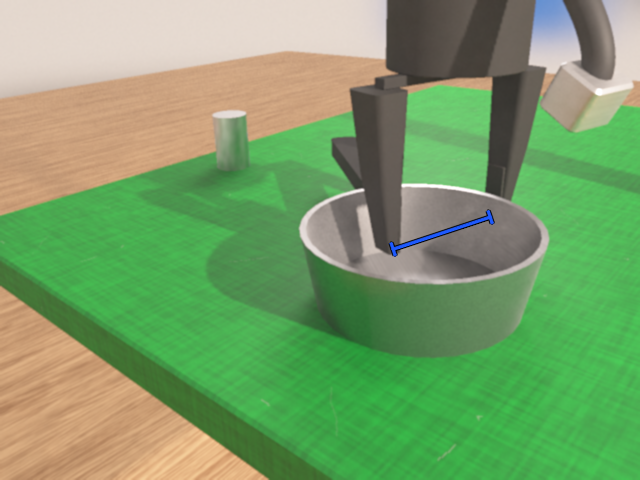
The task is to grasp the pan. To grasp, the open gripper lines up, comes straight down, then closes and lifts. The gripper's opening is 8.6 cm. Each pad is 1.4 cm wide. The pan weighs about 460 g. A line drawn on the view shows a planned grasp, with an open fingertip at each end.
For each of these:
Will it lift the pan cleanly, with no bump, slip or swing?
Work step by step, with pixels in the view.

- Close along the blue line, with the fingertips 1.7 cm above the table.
Open fingertips: (393, 249) and (490, 217)
Way in: clear.
The fingers overlap it by 2.9 cm from their tips.
Width at the pads: 1.8 cm
Once gripped, the pads press on it about 25° from head-on.
Weight: about 460 g
Center of mass: (411, 262), 5.3 cm horizontally from the middle of where it's gripped
That's more twist than the pads can resist.
Answer: No.
